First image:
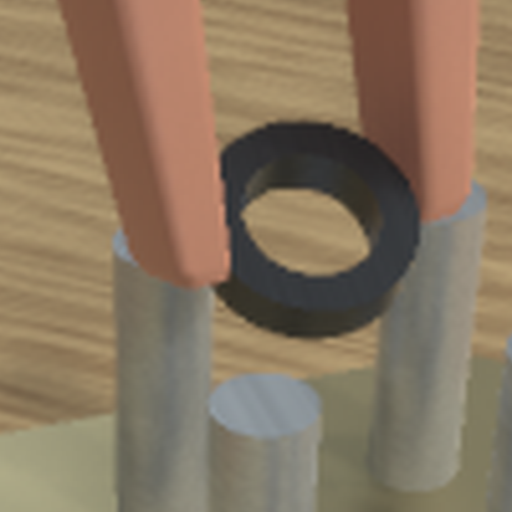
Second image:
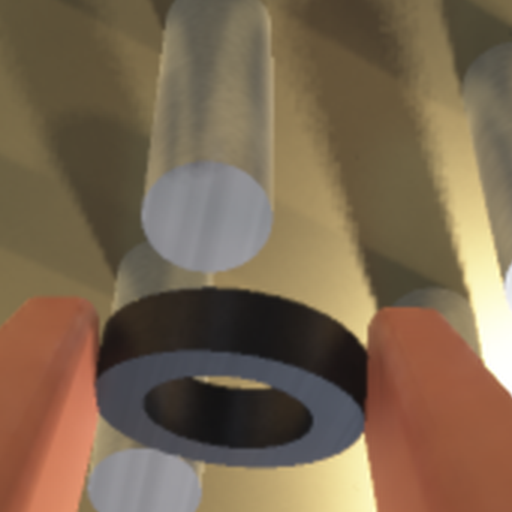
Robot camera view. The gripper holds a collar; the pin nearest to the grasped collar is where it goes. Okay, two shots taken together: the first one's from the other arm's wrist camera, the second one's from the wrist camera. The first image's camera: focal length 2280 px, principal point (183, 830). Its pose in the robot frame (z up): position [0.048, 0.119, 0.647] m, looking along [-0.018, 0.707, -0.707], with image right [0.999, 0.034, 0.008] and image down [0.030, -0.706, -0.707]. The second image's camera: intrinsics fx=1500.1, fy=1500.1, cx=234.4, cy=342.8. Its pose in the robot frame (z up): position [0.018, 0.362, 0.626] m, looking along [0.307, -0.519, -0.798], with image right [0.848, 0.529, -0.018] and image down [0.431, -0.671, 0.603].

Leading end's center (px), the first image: (301, 246)
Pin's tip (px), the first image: (264, 404)
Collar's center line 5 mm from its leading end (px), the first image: (311, 214)
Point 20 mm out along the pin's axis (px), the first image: (272, 218)
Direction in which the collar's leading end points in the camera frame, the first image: [-0.14, 0.33, 0.93]
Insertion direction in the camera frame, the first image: [-0.01, 0.71, 0.71]
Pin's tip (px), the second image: (207, 218)
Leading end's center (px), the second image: (235, 351)
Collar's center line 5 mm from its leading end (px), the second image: (227, 412)
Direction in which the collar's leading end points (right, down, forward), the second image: [0.11, -0.89, 0.45]
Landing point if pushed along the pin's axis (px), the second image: (239, 228)
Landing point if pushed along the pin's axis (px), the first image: (293, 401)
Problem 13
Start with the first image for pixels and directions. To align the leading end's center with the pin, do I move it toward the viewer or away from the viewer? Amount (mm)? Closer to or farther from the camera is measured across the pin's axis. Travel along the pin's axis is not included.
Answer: 0.7 mm toward
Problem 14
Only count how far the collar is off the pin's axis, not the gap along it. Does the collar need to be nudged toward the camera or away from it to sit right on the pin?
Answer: Toward it
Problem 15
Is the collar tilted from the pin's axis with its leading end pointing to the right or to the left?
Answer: Left
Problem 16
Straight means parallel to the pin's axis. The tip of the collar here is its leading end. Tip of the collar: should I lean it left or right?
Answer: Right.
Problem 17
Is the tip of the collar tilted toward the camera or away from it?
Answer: away
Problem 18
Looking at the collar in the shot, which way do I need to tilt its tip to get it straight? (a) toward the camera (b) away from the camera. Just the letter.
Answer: a
